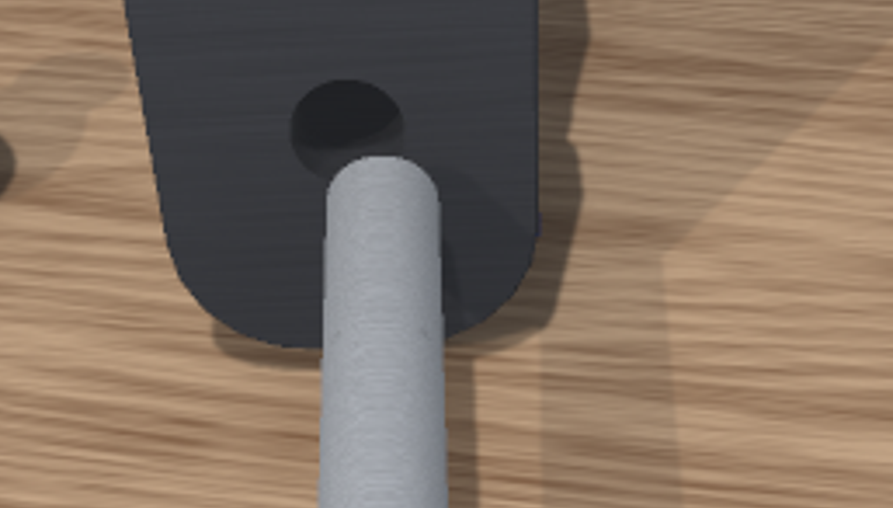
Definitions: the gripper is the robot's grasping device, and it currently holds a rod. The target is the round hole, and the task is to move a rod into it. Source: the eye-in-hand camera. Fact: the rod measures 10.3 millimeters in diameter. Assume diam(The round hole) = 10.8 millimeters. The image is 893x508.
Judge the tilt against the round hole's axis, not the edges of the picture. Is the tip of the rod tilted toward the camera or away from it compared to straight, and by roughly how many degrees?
Toward the camera, 2.9°
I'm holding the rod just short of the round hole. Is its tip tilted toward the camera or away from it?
Toward the camera.
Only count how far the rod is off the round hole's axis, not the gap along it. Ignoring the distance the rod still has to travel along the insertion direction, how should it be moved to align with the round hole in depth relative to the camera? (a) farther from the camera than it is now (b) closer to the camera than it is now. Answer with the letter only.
b
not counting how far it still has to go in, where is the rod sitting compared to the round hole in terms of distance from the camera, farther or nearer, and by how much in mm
farther, 3.4 mm
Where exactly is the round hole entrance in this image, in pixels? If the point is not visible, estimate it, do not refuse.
(347, 133)
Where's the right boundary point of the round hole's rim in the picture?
(405, 134)
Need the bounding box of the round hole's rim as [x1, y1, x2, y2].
[289, 79, 405, 184]
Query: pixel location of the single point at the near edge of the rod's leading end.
(383, 155)
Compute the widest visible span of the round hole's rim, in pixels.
117 px
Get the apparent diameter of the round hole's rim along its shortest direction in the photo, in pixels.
104 px
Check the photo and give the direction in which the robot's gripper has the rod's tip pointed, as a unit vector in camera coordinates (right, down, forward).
[-0.02, -0.79, 0.62]
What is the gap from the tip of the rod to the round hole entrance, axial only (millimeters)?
6.1 mm
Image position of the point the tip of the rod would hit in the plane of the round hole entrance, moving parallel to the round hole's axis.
(382, 166)
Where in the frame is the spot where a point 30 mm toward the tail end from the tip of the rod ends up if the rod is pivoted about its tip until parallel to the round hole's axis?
(381, 413)
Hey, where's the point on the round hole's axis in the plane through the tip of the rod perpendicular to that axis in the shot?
(346, 169)
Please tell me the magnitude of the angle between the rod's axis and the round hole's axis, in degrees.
3.0°
